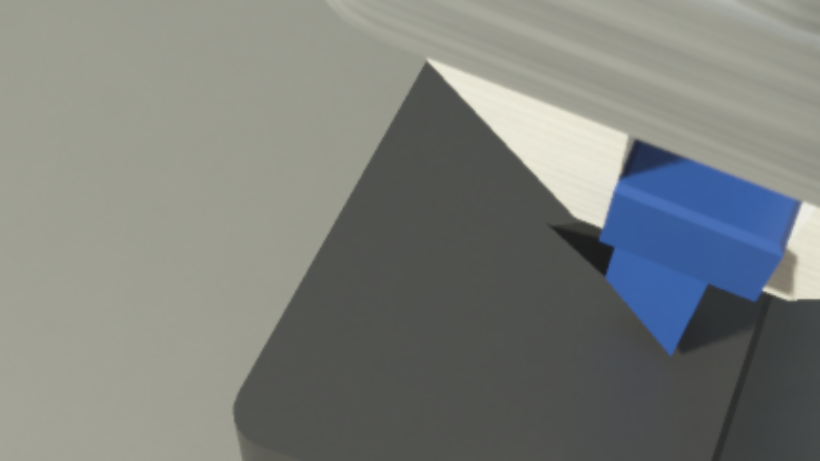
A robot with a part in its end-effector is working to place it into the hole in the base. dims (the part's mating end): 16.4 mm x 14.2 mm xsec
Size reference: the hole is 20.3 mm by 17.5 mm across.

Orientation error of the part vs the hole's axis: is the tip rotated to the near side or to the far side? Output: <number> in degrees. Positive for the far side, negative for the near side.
18
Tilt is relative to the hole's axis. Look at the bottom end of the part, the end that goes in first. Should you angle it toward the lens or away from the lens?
toward
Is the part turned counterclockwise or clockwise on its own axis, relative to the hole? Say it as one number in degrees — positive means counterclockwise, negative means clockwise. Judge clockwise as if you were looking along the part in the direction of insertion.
-1
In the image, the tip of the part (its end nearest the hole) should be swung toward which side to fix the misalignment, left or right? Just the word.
right
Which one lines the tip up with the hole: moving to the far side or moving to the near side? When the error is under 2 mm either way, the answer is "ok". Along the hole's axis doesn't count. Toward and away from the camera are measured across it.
Far side
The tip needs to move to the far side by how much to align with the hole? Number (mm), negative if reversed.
14
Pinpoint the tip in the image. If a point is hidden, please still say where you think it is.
(659, 301)
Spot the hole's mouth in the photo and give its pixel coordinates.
(616, 243)
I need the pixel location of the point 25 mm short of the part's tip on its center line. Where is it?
(683, 247)
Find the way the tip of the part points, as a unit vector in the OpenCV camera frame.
[-0.02, 0.36, 0.93]
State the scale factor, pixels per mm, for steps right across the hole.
6.0
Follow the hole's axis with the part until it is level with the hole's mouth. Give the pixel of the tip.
(657, 314)
